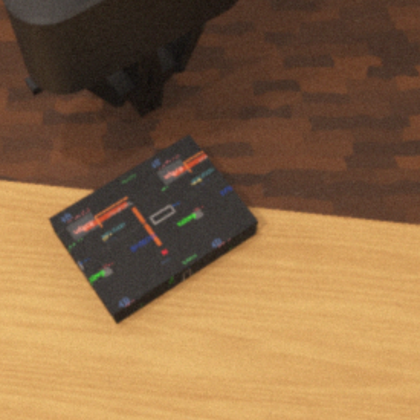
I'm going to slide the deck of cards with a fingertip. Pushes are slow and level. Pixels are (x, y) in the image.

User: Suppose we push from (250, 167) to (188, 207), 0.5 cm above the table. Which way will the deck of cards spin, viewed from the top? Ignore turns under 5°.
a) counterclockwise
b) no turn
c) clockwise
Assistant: b
